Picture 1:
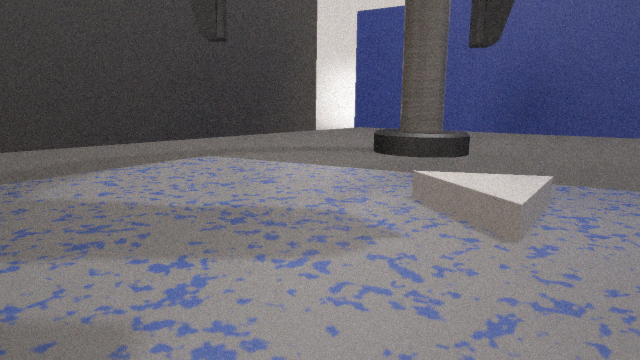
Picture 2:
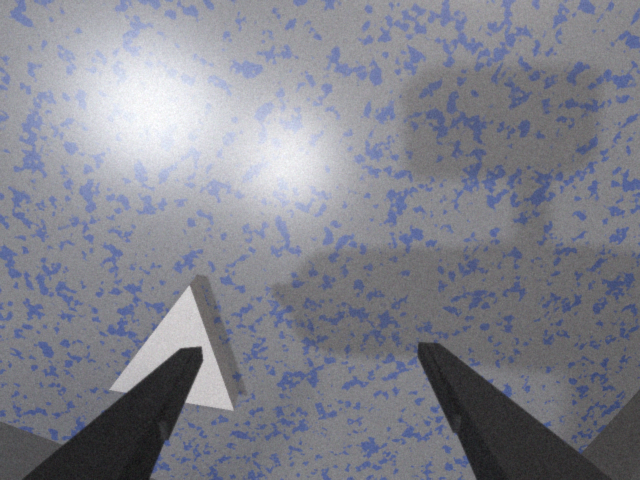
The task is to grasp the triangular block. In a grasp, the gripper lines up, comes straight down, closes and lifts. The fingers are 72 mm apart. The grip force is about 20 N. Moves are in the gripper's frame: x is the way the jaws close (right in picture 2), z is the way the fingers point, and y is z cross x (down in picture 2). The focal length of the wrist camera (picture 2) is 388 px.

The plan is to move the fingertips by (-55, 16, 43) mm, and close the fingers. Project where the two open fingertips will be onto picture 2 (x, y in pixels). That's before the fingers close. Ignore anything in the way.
(106, 331) and (268, 328)

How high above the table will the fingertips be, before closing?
16 mm

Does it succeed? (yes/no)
no

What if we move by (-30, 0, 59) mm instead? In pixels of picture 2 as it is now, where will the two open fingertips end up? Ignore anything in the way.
(172, 283) and (323, 281)

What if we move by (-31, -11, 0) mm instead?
(103, 325) and (326, 321)

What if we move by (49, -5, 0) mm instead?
(350, 338) and (562, 333)

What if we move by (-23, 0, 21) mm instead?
(155, 323) and (343, 320)

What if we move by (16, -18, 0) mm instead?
(246, 304) and (468, 300)

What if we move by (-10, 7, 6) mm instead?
(179, 360) and (383, 356)

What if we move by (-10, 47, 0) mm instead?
(188, 464) and (382, 458)

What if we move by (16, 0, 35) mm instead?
(263, 304) and (433, 301)
